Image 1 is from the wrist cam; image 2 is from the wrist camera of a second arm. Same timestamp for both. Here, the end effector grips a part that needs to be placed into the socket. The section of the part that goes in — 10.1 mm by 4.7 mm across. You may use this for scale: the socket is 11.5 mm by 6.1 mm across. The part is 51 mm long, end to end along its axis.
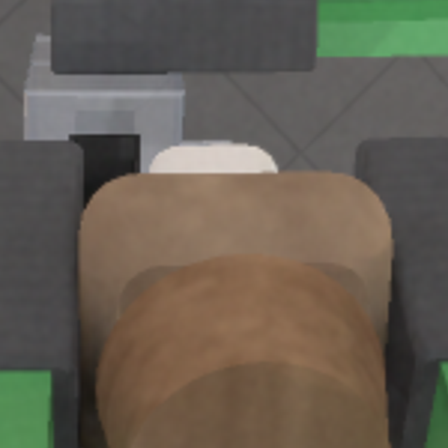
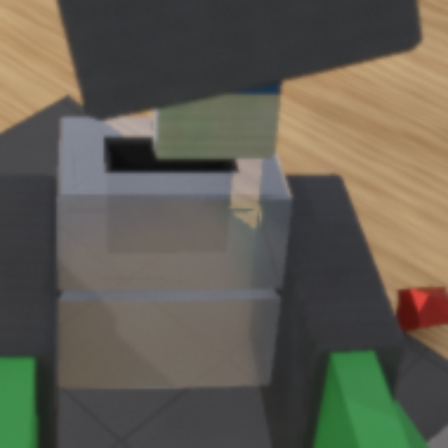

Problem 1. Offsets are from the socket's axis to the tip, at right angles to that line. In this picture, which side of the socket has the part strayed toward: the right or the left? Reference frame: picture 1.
It has strayed toward the right.
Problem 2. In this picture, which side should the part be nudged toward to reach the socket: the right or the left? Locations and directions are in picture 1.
It should be nudged toward the left.
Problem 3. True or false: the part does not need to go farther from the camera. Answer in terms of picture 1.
False
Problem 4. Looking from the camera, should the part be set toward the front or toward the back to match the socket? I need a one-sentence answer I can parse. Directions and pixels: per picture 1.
It should be set toward the back.
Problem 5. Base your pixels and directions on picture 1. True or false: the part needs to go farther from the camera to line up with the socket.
True
